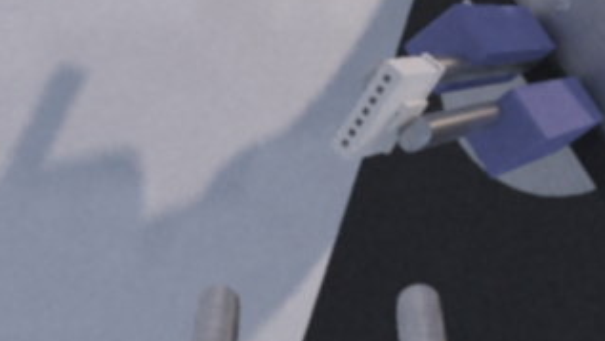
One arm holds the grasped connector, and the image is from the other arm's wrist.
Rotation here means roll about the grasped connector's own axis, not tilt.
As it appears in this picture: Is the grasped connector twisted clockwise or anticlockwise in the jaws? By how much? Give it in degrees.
18 deg anticlockwise
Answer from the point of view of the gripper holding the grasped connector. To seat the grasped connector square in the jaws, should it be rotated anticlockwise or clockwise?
anticlockwise
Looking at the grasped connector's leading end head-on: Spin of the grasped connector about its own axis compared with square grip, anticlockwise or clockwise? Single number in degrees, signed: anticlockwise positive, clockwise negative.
18
